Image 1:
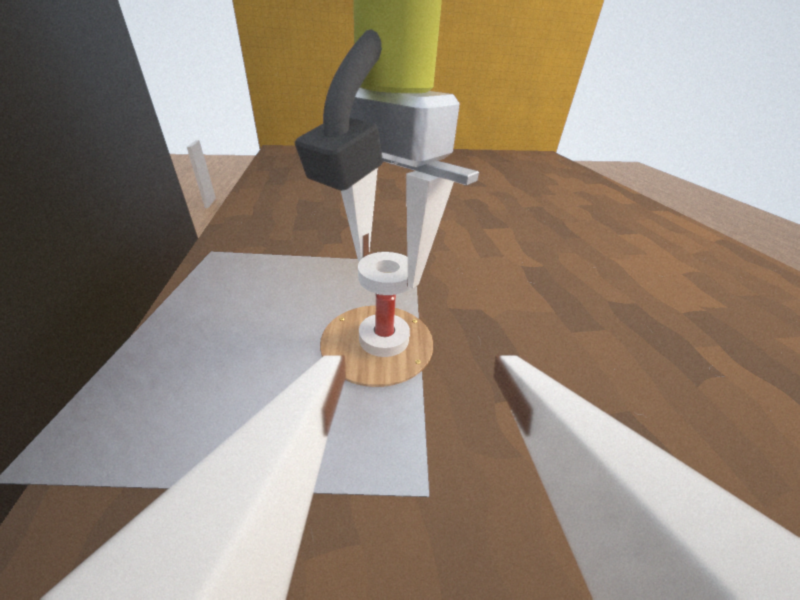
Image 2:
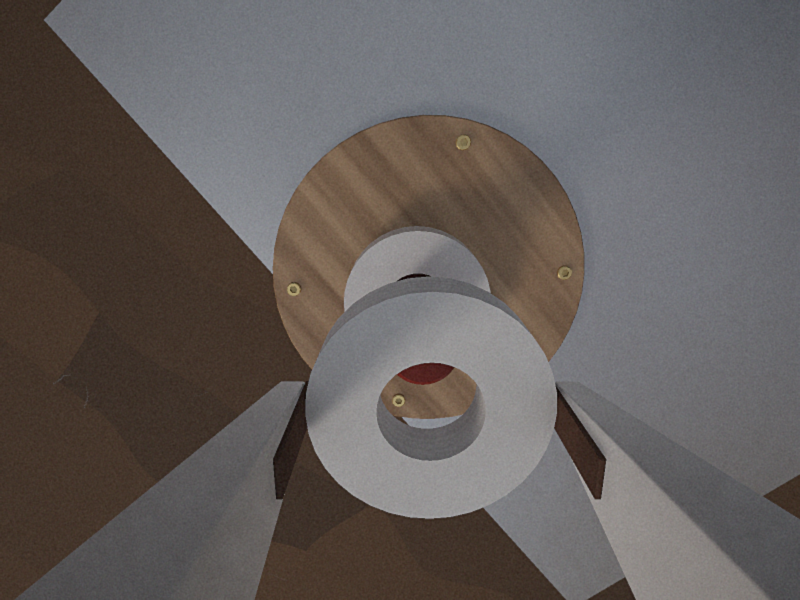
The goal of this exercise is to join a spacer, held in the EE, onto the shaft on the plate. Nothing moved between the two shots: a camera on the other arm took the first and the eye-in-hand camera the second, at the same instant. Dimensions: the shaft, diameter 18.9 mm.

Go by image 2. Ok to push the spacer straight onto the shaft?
Yes. It's lined up and straight, so guide it straight on.
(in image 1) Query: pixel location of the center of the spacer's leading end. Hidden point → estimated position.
(386, 278)
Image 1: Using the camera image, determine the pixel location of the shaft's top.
(385, 293)
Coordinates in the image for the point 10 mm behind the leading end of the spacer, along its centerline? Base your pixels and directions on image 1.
(387, 268)
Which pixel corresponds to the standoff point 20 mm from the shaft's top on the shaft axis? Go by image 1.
(386, 275)
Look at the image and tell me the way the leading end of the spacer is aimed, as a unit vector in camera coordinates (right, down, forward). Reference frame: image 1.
[-0.06, 0.80, 0.60]
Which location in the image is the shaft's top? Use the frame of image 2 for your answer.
(423, 353)
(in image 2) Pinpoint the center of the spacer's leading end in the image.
(427, 385)
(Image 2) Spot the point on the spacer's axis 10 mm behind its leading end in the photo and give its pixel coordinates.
(430, 406)
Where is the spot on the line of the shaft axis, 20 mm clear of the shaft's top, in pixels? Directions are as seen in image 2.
(427, 388)
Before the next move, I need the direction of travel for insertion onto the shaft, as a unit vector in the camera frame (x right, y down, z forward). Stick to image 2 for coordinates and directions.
[0.00, -0.28, 0.96]
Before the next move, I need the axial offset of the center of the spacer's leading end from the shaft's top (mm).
16
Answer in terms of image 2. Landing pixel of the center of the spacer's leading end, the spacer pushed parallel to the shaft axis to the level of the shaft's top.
(424, 357)
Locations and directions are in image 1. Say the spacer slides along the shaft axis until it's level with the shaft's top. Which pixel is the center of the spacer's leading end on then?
(386, 293)
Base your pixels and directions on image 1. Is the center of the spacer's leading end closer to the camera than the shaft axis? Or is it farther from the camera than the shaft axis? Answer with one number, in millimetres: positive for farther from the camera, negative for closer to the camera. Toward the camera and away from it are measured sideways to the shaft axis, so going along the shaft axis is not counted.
1
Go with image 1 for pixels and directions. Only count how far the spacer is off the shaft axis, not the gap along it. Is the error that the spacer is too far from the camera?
Yes
